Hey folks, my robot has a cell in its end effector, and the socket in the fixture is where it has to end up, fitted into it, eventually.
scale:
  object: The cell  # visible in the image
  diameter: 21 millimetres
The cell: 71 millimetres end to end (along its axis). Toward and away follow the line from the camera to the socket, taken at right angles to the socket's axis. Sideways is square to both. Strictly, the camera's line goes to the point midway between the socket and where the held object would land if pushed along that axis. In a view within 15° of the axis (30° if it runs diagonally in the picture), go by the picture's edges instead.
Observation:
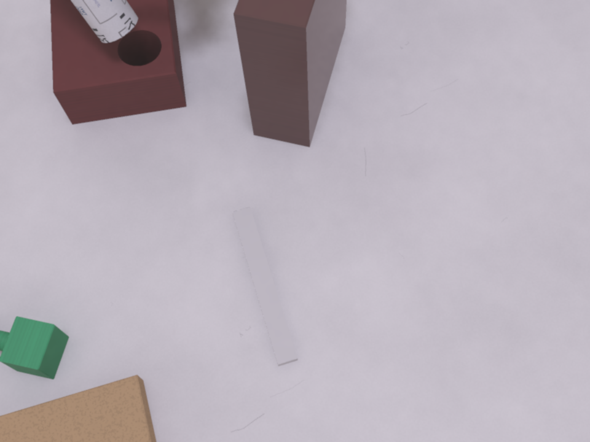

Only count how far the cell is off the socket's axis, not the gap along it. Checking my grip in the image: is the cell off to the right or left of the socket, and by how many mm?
Left, 6 mm

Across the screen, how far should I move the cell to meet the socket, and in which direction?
6 mm to the right

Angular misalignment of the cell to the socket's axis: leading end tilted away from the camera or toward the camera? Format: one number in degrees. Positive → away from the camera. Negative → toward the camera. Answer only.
-27

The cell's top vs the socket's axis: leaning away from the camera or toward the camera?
Away

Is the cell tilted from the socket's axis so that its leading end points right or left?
Right

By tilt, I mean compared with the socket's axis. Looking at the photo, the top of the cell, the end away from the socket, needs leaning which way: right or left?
right

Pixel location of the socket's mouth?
[139, 47]

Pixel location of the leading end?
[119, 29]

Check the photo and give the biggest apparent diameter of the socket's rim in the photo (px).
45

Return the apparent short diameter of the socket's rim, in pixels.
35

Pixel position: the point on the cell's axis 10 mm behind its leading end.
[107, 12]

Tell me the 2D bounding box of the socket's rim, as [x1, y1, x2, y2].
[117, 30, 161, 66]

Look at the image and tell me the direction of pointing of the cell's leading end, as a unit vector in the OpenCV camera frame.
[0.41, 0.63, 0.65]

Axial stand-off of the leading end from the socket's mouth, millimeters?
17 mm

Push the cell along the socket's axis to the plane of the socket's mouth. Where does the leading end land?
[128, 51]

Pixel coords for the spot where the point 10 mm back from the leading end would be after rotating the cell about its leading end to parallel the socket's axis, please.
[114, 15]

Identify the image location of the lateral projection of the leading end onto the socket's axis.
[131, 25]
